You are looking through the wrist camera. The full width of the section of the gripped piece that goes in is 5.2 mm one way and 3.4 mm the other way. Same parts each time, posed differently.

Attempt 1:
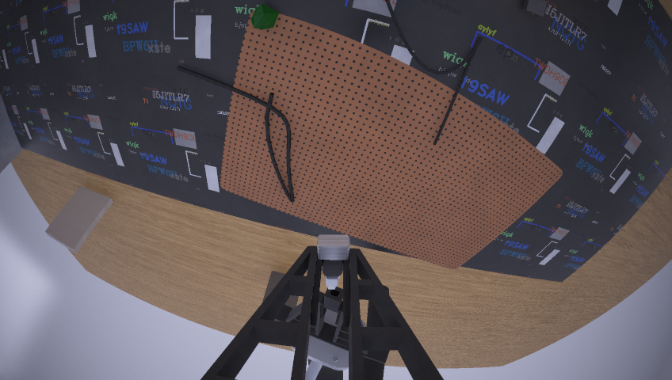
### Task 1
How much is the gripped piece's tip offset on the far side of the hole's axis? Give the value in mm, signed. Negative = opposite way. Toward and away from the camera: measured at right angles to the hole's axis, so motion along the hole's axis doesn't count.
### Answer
-0.8

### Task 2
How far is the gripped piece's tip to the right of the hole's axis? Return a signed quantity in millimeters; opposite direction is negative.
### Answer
-2.2

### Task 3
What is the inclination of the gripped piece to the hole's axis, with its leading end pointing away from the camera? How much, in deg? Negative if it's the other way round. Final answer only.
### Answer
+5

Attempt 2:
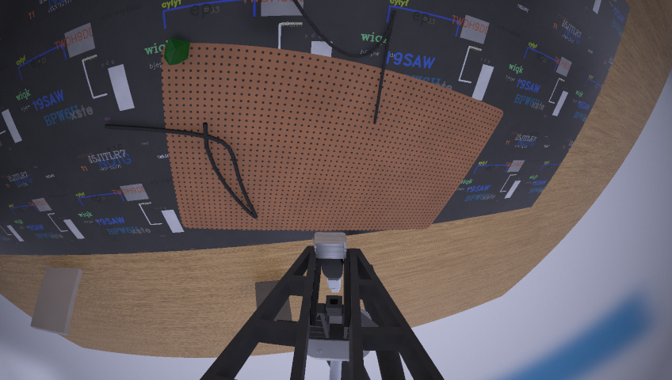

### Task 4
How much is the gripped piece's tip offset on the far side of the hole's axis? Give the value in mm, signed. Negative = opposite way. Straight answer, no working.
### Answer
-0.4

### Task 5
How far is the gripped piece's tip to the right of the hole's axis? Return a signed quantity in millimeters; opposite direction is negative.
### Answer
+1.4

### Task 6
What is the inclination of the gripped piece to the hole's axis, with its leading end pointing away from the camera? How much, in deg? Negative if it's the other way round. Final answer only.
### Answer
-2

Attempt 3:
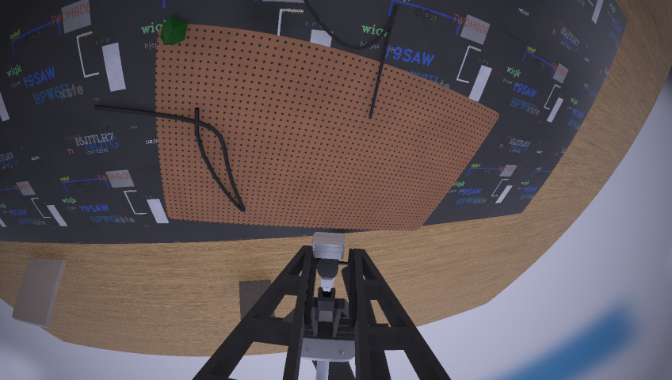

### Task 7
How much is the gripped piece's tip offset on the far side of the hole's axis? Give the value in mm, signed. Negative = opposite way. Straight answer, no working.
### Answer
0.0

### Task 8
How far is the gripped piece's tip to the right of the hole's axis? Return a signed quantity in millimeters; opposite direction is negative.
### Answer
0.0

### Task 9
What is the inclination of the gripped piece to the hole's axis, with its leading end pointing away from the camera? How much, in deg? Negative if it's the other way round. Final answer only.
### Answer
0

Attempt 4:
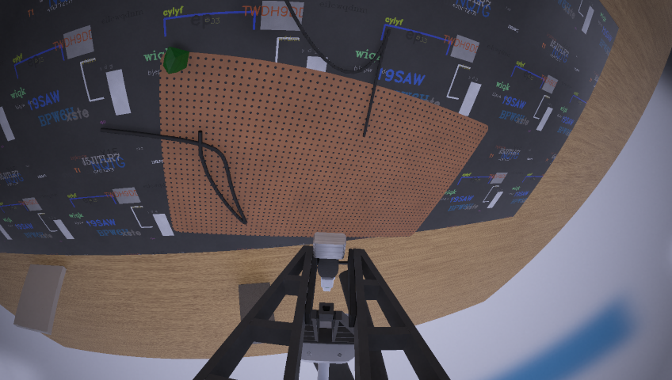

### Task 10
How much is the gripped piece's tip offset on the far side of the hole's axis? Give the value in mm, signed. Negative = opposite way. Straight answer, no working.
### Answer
0.0

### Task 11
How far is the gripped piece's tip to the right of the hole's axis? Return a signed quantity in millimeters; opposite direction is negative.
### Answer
-0.3

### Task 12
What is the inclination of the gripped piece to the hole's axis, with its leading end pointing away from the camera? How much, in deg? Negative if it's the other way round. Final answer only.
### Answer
0

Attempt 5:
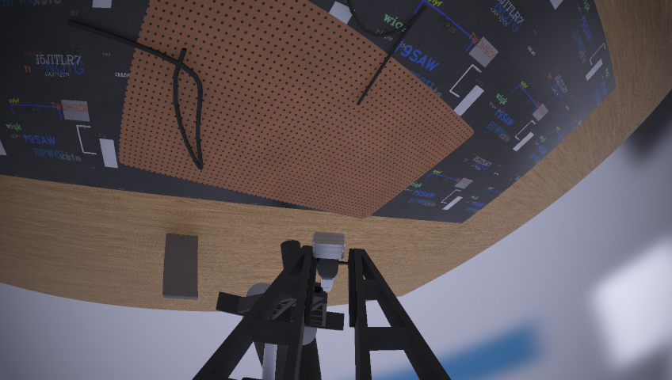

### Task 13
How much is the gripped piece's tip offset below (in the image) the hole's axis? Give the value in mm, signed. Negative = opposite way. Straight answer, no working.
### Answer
+0.4

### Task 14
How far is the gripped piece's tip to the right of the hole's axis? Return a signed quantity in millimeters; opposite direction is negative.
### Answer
+4.7

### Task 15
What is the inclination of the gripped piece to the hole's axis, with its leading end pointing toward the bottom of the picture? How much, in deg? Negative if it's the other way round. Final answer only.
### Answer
+6
